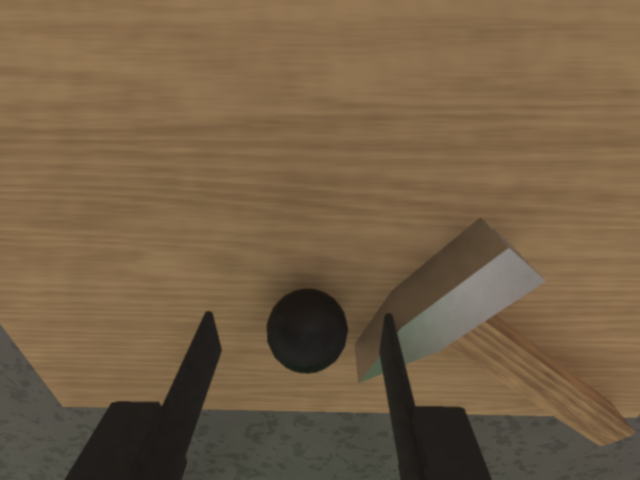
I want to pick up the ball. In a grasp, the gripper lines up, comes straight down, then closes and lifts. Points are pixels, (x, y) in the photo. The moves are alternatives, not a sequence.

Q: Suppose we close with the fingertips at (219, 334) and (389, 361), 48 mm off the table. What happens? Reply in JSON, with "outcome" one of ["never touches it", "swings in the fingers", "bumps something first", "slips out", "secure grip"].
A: {"outcome": "never touches it"}

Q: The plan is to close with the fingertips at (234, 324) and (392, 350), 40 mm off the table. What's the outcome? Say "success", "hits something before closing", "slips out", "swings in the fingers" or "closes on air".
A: closes on air

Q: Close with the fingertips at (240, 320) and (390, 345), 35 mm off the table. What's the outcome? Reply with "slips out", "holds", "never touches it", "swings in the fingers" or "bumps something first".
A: slips out

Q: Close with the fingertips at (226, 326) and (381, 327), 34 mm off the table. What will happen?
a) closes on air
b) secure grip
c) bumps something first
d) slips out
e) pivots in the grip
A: d

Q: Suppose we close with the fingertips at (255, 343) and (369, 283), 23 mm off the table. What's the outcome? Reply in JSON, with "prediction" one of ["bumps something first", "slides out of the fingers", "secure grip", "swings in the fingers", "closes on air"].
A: {"prediction": "secure grip"}

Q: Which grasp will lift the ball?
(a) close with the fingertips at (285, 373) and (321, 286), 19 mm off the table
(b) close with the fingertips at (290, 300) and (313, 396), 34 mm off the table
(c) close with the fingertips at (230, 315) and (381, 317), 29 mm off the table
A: (a)
